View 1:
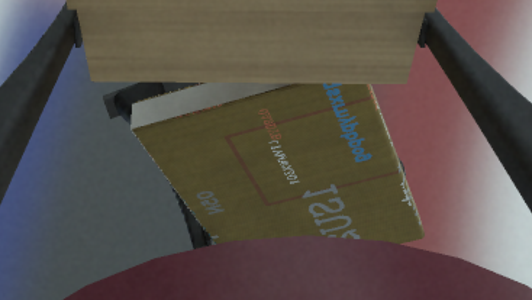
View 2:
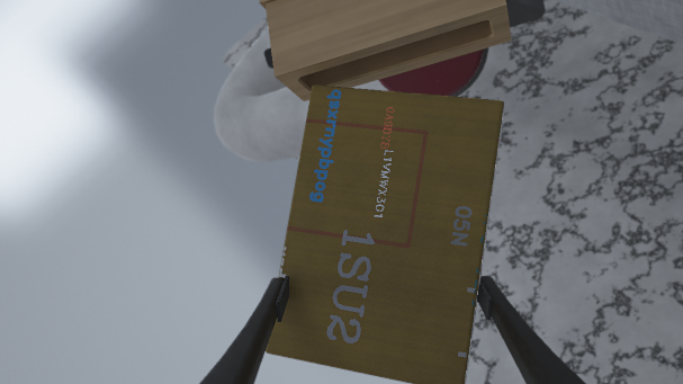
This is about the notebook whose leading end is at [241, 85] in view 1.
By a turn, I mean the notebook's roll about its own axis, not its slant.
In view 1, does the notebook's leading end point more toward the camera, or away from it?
toward

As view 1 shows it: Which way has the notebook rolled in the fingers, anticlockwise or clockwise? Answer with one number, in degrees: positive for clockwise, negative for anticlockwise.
14

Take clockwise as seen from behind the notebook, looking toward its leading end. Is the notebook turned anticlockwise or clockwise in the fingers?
anticlockwise

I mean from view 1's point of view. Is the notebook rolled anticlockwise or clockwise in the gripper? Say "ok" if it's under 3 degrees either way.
clockwise

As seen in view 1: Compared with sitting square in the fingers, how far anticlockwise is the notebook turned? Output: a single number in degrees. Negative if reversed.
-14
